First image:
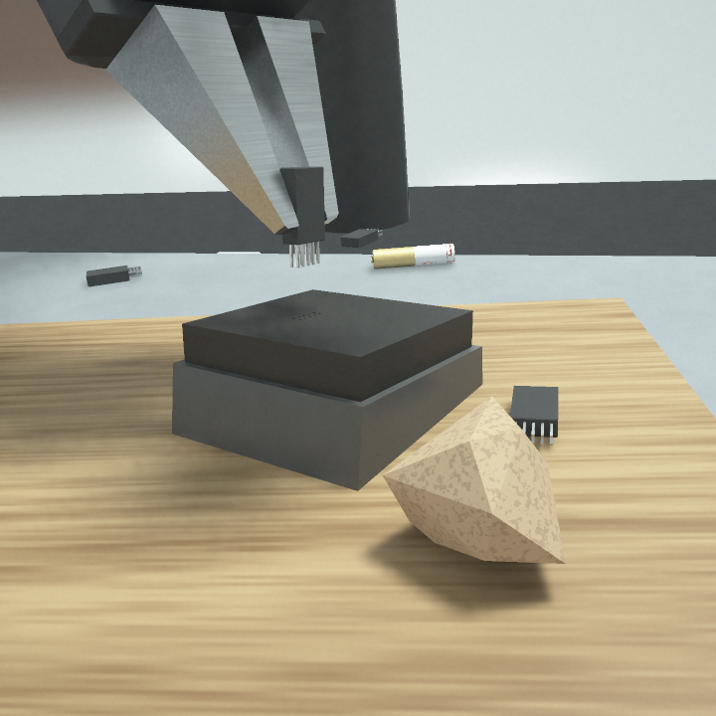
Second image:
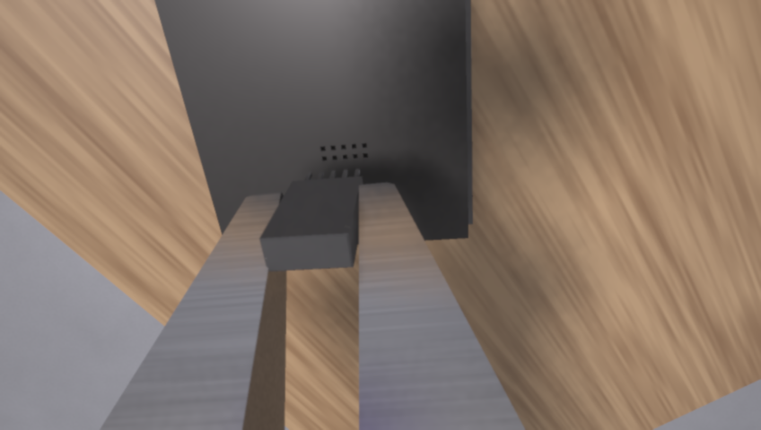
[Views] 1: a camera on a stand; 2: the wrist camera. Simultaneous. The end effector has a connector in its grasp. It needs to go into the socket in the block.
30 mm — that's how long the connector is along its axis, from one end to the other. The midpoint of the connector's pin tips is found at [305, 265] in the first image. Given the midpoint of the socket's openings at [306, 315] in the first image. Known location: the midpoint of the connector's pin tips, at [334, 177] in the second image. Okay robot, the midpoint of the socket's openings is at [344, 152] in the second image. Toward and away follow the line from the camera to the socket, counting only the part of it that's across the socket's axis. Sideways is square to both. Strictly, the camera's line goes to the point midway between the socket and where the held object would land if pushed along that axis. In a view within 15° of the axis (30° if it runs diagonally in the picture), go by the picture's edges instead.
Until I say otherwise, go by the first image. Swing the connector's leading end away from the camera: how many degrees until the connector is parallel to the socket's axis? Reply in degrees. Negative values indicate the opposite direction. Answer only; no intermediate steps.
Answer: 0

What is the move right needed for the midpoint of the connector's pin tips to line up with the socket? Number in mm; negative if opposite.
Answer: 0.1
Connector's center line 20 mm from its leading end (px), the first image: [303, 201]
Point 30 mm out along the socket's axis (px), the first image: [304, 222]
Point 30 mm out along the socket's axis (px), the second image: [323, 205]
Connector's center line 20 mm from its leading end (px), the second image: [318, 222]
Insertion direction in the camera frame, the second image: [0.06, -0.45, 0.89]
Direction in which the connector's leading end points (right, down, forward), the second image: [0.05, -0.46, 0.89]
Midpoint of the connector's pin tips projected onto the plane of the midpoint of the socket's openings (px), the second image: [344, 152]
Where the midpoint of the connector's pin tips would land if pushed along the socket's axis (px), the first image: [306, 316]

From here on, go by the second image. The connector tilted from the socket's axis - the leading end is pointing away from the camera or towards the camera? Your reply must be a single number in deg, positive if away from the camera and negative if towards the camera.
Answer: 0

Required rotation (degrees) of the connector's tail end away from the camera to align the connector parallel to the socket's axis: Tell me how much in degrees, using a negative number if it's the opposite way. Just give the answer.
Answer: 0
